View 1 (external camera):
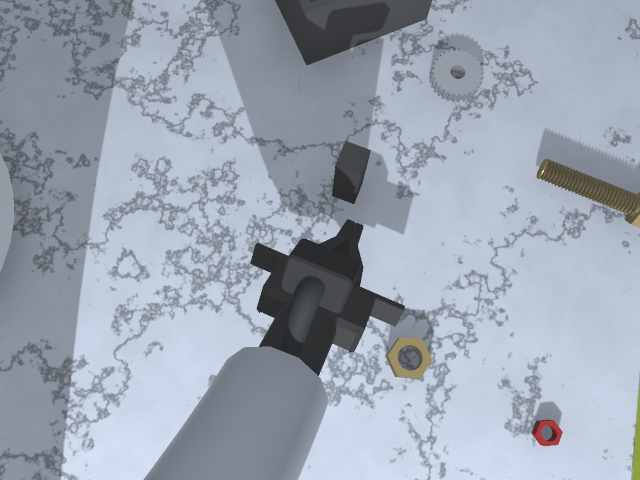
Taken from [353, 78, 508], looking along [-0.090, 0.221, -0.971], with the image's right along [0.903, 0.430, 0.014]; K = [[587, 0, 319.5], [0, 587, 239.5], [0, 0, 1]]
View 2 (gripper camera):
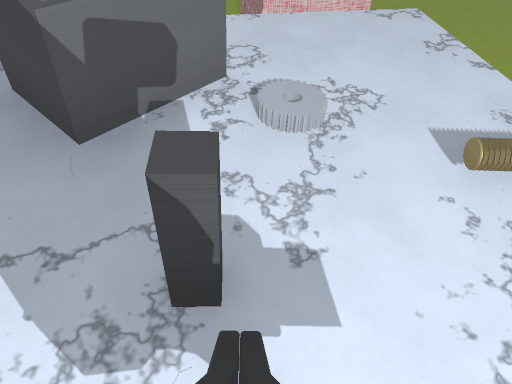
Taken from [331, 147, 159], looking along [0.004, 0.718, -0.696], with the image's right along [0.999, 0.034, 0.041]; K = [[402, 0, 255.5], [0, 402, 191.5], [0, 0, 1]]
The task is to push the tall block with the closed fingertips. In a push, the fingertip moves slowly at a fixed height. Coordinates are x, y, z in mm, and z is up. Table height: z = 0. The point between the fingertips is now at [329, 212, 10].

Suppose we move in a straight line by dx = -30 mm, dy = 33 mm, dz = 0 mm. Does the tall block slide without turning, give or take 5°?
No
